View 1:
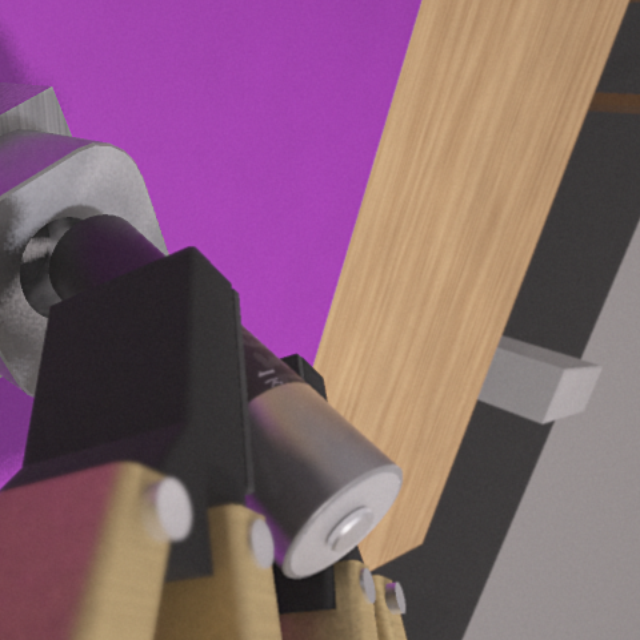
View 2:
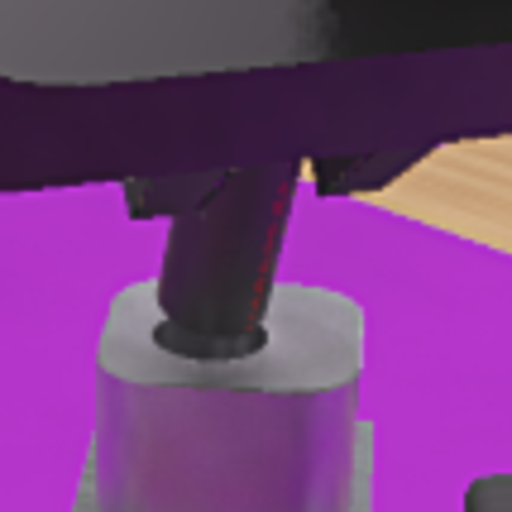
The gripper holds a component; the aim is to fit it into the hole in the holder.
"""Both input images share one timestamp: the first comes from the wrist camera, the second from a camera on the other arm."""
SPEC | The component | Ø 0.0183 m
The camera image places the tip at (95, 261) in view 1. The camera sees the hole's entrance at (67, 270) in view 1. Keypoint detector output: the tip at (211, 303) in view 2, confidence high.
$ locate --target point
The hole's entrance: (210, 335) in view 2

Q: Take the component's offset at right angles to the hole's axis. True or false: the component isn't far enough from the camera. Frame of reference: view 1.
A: False

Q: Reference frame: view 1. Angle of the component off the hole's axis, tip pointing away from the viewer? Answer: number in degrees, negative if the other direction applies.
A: +0.6

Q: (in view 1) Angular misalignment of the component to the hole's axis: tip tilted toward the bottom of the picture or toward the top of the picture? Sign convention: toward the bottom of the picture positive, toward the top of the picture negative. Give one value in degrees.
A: -16.1

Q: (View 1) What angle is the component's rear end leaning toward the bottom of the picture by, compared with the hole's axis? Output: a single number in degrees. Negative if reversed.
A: +16.1
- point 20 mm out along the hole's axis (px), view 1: (135, 299)
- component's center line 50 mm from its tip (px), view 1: (267, 442)
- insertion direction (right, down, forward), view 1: [-0.68, -0.35, 0.64]
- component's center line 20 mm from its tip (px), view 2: (233, 202)
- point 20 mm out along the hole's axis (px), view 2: (214, 218)
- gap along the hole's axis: 0.0038 m
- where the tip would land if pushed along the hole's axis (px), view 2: (210, 324)
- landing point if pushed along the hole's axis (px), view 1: (83, 256)
